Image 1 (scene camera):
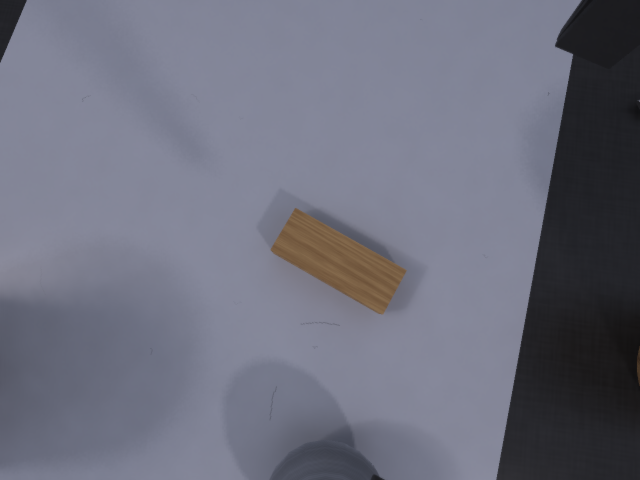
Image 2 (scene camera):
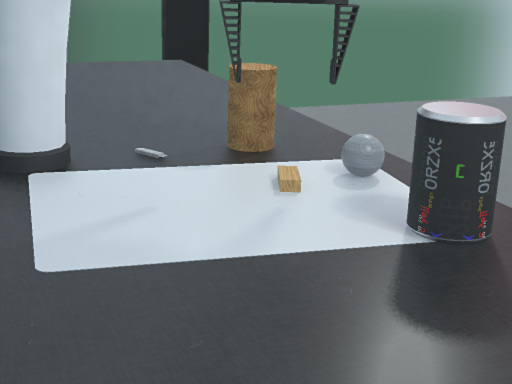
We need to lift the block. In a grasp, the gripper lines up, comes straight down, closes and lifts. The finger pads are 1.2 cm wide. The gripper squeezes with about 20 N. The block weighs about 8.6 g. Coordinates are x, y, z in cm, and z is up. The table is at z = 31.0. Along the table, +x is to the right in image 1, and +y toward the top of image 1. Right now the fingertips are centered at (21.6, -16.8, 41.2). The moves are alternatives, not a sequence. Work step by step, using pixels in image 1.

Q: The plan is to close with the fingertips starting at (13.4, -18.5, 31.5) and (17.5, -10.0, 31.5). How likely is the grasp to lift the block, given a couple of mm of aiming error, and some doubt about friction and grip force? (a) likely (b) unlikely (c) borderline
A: Open fingertips: (212, 321) and (308, 134)
Their height above the table: 0.5 cm
Way in: clear.
Between the pads: nothing. They close 0.3 cm to the side of it.
Answer: b

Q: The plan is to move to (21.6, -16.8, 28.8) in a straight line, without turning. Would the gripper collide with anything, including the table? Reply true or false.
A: Path of the gripper's tip: (499, 255) to (389, 285)
Height above the table: 10.2 cm to -2.2 cm
After 10.2 cm, a finger hits the table at (452, 192).
Answer: true
